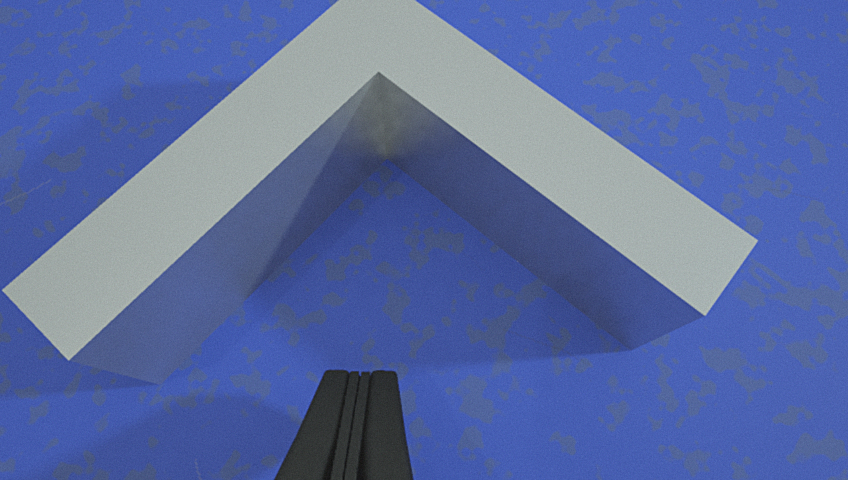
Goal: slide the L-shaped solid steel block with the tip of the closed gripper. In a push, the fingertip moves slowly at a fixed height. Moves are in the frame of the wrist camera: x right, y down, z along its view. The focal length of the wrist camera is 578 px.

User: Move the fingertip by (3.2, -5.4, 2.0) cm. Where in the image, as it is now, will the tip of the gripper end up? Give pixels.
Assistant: (517, 122)

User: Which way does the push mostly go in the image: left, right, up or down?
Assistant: up

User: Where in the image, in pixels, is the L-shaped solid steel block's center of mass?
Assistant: (387, 186)

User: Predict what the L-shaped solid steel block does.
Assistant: It slides, and turns counterclockwise by about 20° (seen from above).
